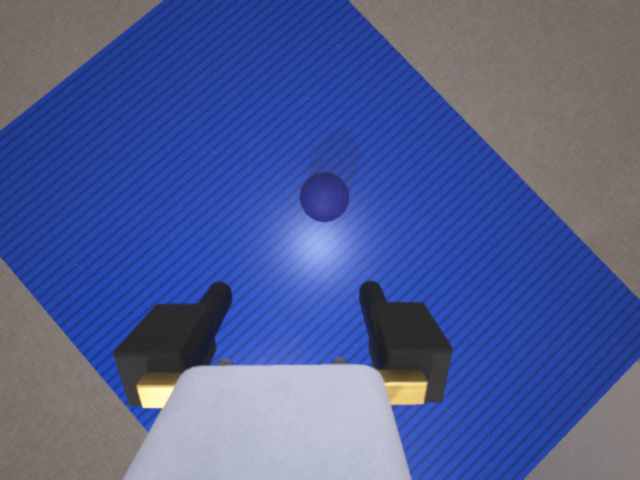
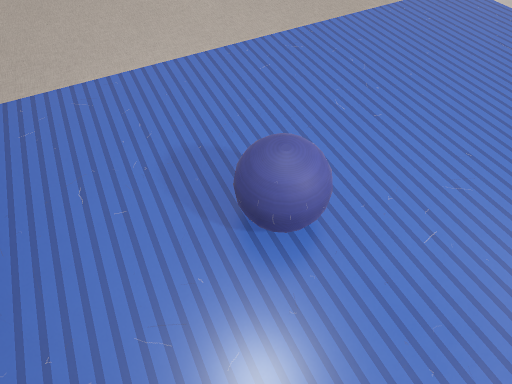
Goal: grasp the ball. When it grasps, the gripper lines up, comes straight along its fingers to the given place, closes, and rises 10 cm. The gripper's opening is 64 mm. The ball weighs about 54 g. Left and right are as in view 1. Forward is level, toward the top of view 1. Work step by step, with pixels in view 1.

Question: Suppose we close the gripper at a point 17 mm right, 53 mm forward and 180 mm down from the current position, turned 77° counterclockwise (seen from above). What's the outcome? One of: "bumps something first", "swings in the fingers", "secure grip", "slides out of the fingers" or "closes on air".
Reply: Open fingertips: (315, 257) and (327, 203)
Their height above the table: 16 mm
Way in: a finger hits the ball at (338, 194).
Answer: bumps something first
